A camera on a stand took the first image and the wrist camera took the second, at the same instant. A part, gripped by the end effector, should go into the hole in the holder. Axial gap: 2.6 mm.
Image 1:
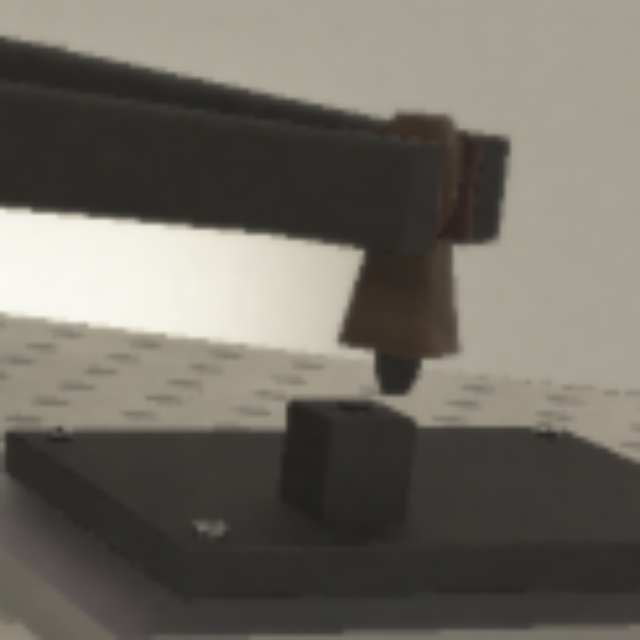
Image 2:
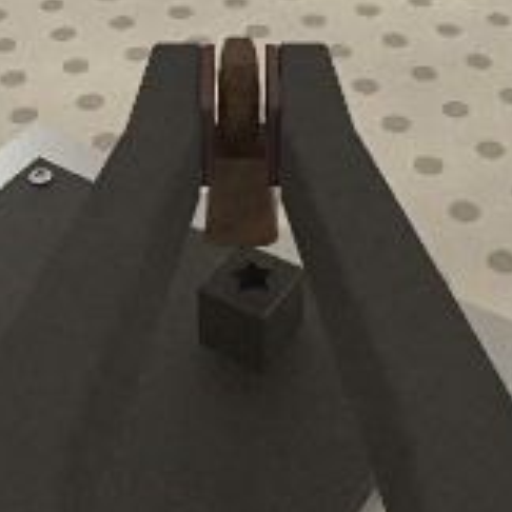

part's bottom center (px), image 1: (392, 393)
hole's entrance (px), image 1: (352, 408)
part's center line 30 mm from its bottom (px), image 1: (419, 154)
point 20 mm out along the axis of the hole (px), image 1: (369, 251)
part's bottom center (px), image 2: (242, 243)
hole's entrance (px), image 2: (252, 276)
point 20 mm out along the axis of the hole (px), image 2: (253, 174)
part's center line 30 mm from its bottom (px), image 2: (239, 81)
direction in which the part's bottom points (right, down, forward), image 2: [0.01, 0.82, 0.58]
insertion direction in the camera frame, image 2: [0.00, 0.82, 0.57]
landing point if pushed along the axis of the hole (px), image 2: (242, 255)
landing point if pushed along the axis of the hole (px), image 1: (390, 413)
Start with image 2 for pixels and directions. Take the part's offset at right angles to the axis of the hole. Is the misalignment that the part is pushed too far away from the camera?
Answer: Yes
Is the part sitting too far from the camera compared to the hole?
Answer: Yes
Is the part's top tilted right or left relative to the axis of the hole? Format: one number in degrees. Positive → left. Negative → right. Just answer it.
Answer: 1
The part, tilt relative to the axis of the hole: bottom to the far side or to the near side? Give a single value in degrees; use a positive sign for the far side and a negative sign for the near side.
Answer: 1
